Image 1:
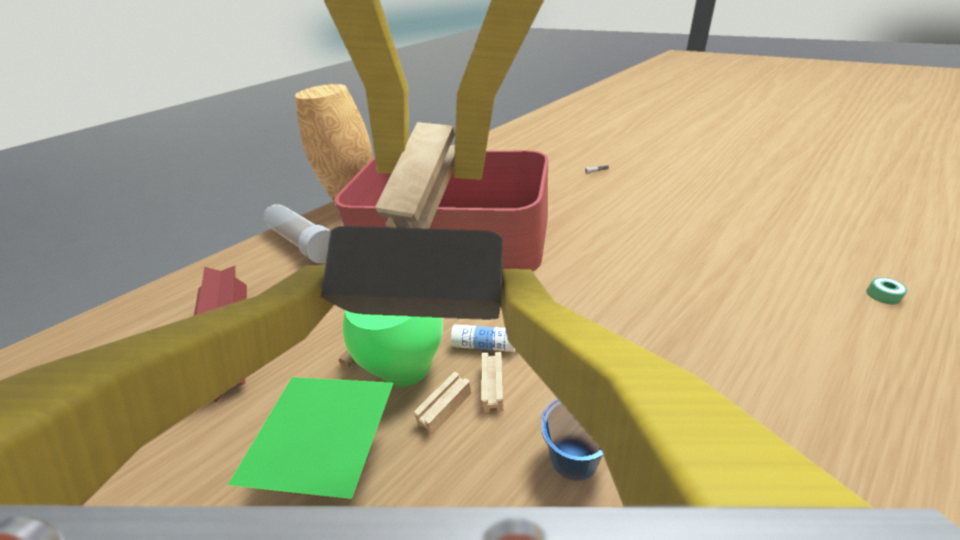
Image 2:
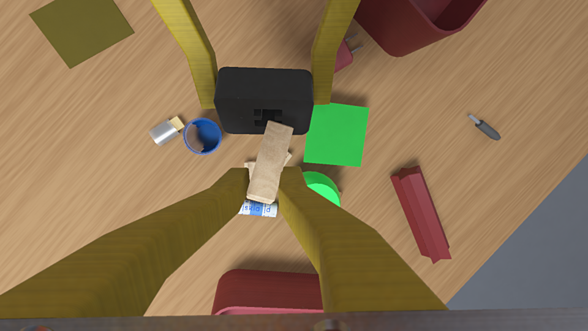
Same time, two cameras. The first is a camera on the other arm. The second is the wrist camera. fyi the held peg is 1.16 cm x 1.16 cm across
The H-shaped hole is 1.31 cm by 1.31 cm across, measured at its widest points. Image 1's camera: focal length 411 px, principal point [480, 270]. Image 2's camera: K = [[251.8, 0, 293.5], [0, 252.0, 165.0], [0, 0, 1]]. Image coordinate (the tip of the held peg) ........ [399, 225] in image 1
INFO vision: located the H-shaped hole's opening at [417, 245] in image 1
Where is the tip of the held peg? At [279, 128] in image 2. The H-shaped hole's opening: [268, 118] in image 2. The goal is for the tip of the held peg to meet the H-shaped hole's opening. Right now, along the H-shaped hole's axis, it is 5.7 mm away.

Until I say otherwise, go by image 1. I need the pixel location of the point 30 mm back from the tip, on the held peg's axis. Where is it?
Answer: [435, 146]

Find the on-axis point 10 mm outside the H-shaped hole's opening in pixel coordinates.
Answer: [420, 211]

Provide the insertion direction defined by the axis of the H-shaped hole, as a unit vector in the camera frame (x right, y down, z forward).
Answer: [-0.04, 0.96, -0.27]

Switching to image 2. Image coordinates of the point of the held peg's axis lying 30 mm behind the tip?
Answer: [262, 190]

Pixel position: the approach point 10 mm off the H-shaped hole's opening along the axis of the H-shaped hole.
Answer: [267, 136]

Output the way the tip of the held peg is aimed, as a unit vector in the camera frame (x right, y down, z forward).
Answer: [0.23, -0.93, 0.28]

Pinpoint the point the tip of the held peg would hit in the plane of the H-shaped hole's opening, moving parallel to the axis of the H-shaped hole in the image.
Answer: [279, 118]

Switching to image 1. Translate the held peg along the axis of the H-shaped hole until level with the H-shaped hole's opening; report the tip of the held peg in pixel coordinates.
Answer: [397, 244]

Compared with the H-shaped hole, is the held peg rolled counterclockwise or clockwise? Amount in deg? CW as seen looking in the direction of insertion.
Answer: clockwise, 9°

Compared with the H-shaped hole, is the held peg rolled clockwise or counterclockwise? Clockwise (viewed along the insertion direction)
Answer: clockwise

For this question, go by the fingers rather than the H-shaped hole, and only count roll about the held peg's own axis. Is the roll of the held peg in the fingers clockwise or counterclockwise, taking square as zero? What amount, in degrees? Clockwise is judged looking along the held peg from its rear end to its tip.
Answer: clockwise, 12°

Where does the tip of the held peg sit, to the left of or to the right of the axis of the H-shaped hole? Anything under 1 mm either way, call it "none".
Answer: left

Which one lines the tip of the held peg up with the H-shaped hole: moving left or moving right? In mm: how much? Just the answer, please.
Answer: right, 5 mm

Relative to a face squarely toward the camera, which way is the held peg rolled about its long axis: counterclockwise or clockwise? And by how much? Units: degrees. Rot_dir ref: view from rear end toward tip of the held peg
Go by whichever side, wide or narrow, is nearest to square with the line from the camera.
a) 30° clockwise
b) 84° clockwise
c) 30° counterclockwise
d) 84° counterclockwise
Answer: a

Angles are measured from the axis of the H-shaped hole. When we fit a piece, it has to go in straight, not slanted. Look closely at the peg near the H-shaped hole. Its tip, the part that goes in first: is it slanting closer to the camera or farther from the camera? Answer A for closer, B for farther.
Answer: A

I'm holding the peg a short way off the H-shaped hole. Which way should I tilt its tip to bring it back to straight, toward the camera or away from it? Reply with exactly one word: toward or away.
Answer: away

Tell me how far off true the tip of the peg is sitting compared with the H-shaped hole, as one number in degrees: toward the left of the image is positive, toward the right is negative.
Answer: 16°

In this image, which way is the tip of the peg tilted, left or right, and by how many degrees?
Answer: Left, 16 degrees
